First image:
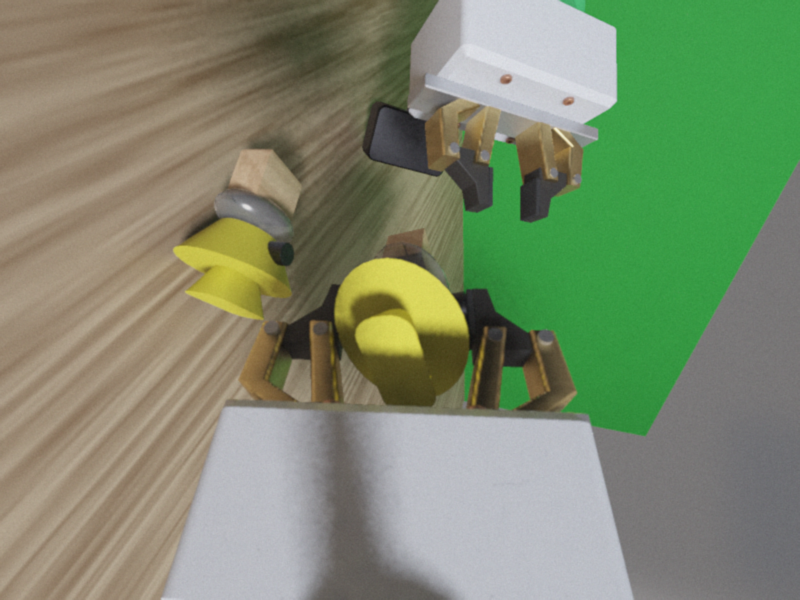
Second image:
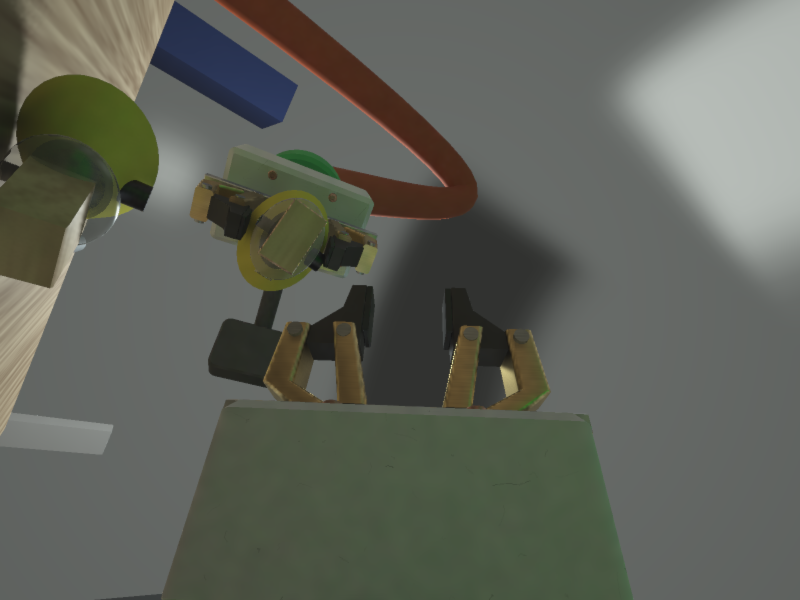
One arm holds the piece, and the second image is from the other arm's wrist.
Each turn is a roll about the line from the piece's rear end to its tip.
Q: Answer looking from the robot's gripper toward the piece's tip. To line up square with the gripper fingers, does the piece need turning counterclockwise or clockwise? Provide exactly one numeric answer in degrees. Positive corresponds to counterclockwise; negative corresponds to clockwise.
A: -16.5

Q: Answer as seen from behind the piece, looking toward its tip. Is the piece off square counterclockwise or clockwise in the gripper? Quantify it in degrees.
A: Counterclockwise, 16.5°

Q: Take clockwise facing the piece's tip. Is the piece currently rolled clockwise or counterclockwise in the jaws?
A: Clockwise
